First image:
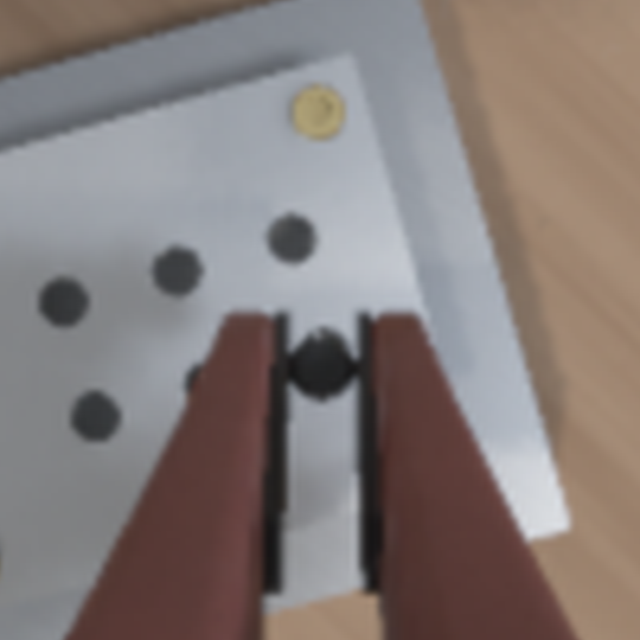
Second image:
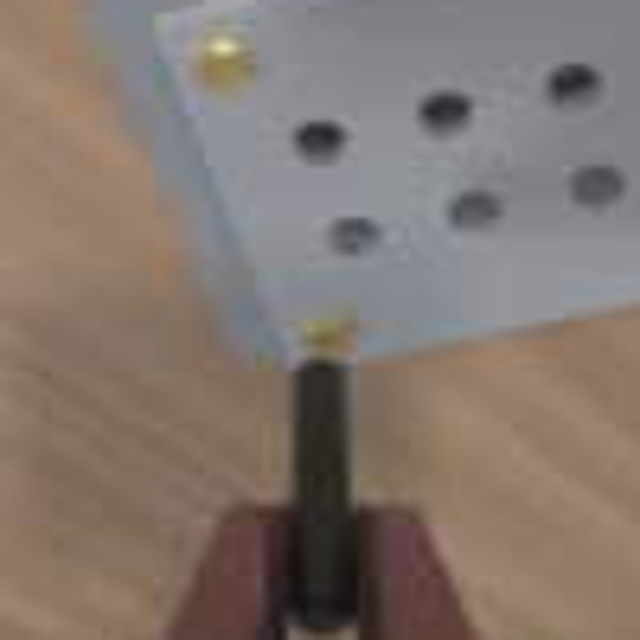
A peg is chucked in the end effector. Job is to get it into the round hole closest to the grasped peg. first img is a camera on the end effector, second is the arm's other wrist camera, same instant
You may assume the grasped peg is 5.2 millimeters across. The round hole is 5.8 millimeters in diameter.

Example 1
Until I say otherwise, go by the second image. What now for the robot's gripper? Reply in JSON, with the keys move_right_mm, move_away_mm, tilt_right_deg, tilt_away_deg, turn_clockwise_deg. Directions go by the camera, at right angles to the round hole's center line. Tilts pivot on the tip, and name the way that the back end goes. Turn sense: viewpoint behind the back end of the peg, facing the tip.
{"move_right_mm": -0.1, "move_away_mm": 0.1, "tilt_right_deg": 0, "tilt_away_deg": 0, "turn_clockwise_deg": 0}
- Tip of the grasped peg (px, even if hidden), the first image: [323, 361]
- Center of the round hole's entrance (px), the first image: [324, 353]
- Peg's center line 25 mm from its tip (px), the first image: [322, 367]
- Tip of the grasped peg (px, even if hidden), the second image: [321, 373]
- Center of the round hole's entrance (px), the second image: [320, 142]
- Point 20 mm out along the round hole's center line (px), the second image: [320, 274]
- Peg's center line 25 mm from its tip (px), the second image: [322, 597]
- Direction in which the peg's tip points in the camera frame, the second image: [-0.01, -0.69, 0.72]
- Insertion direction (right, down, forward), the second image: [0.00, -0.69, 0.72]
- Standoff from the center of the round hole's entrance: 33.2 mm
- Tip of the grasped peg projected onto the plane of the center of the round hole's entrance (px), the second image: [321, 142]
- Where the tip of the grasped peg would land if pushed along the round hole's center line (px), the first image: [323, 354]
